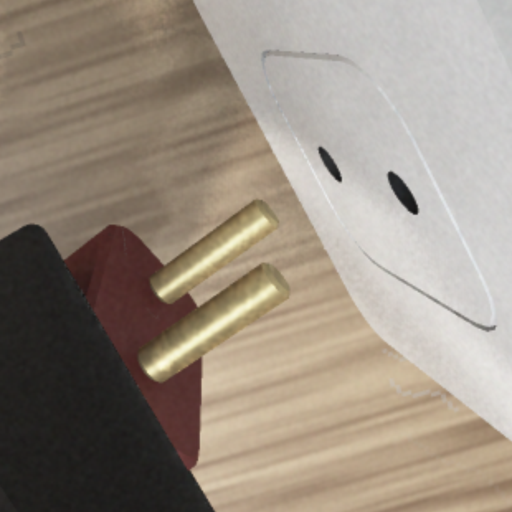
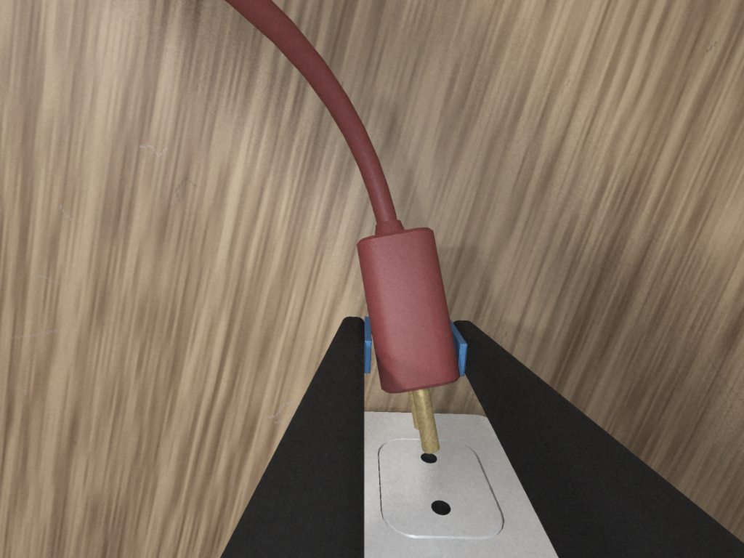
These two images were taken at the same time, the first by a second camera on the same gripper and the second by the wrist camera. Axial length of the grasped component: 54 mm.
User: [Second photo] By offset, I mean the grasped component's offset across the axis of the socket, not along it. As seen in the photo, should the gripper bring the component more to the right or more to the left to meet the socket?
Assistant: It should bring it more to the right.
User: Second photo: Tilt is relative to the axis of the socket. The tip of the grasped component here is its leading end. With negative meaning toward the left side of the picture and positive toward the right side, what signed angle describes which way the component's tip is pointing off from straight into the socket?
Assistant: +15°
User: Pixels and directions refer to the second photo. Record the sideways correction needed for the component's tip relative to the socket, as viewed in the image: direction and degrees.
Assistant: Left, 15°
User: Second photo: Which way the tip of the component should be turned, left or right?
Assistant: It should be turned to the left.
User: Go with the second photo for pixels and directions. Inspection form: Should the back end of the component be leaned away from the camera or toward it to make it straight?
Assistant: The back end should be leaned 14° toward the camera.
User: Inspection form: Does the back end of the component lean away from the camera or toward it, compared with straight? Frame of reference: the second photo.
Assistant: The back end leans 14° away from the camera.
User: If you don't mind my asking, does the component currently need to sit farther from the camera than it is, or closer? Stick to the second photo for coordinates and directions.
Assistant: closer
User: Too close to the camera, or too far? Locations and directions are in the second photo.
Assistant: Too far.
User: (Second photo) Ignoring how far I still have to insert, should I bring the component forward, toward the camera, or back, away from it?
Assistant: I should bring it forward.
